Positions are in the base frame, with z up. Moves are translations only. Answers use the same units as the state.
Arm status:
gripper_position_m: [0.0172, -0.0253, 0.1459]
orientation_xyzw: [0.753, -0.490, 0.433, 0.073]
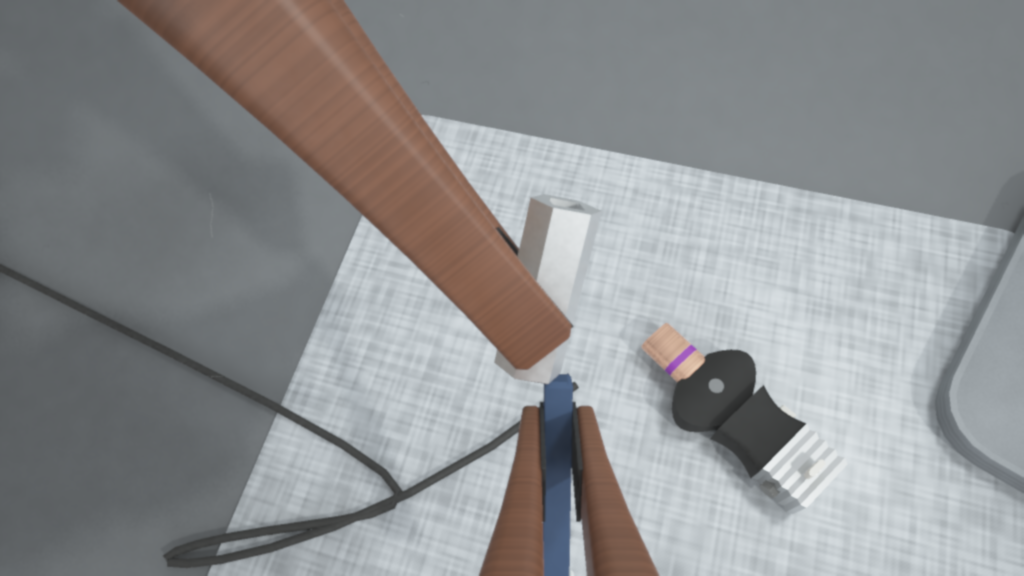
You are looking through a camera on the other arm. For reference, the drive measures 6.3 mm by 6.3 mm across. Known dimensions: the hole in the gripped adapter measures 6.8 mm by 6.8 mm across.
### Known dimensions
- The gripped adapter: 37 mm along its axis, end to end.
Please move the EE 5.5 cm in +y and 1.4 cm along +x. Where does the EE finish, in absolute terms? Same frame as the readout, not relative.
[0.0312, 0.0297, 0.1459]
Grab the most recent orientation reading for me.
[0.753, -0.490, 0.433, 0.073]
